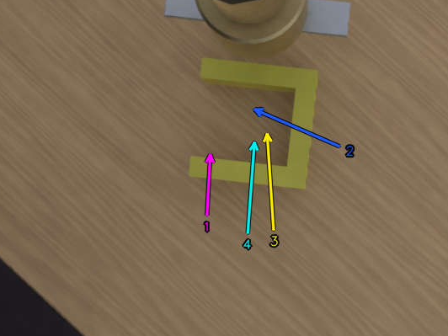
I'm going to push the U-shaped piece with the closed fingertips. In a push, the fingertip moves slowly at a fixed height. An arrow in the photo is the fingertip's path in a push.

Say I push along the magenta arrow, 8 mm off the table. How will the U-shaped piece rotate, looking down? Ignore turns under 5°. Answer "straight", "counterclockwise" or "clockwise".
clockwise
